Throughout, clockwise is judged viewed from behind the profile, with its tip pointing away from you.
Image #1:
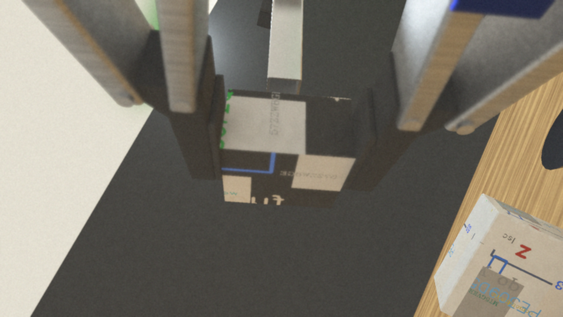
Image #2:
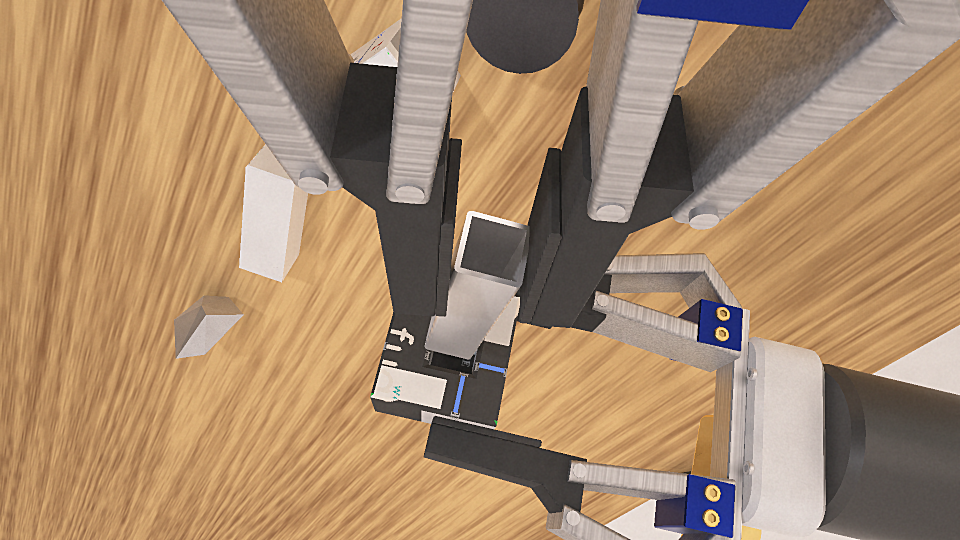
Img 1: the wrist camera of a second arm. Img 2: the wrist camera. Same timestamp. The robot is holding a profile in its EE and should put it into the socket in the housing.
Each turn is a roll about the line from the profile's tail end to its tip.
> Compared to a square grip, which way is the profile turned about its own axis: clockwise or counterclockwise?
Clockwise
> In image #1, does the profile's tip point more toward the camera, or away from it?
Toward
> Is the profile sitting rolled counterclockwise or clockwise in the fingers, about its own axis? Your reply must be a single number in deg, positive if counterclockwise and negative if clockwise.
-8
